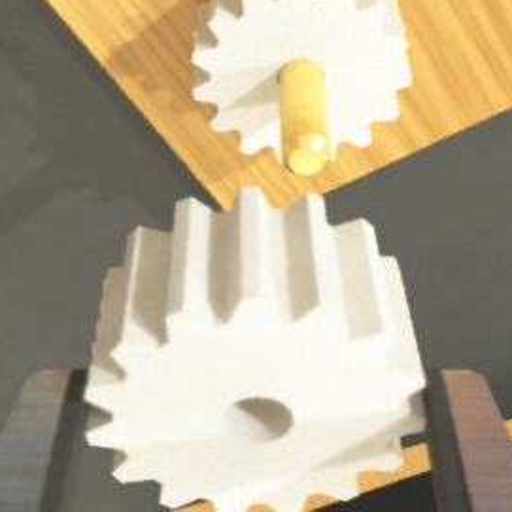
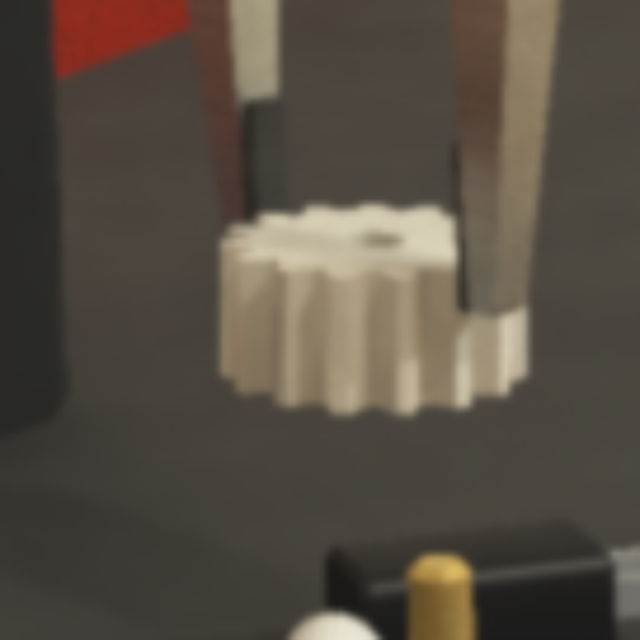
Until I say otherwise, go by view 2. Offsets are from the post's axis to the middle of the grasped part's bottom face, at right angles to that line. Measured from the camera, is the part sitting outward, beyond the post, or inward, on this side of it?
Outward
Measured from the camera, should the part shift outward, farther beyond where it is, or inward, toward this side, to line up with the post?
Inward
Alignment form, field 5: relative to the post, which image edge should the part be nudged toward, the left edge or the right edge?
Right edge
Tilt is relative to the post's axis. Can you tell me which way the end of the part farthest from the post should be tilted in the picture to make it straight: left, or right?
Left
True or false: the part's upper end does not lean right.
false
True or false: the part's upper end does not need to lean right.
true
